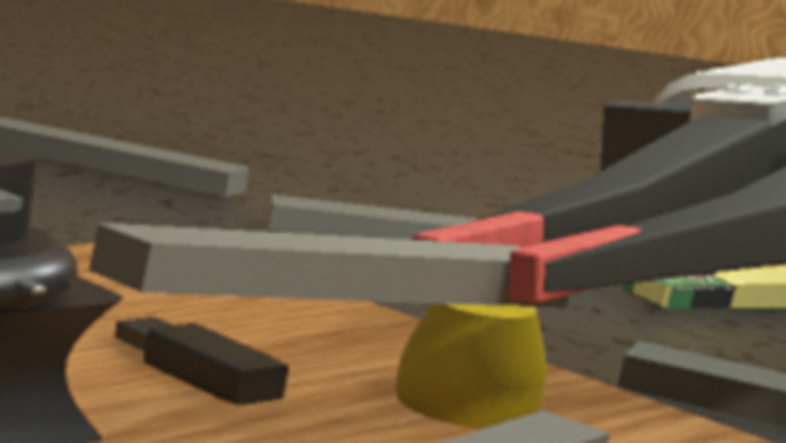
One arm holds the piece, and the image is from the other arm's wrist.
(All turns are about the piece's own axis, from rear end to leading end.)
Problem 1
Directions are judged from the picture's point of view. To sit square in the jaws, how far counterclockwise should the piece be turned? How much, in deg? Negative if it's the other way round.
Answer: 6
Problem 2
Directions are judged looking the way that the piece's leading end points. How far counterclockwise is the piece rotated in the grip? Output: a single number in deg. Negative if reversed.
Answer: 6
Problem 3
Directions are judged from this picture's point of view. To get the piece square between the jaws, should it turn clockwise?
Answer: No
